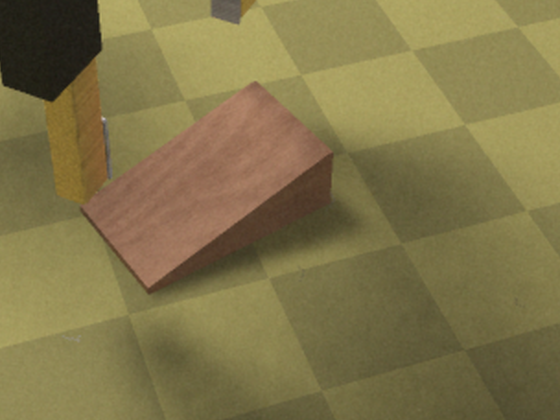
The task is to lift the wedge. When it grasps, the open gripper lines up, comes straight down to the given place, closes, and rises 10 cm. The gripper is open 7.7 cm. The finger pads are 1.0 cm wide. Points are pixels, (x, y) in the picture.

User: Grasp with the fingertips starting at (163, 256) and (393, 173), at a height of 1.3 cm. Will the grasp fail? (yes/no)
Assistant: yes
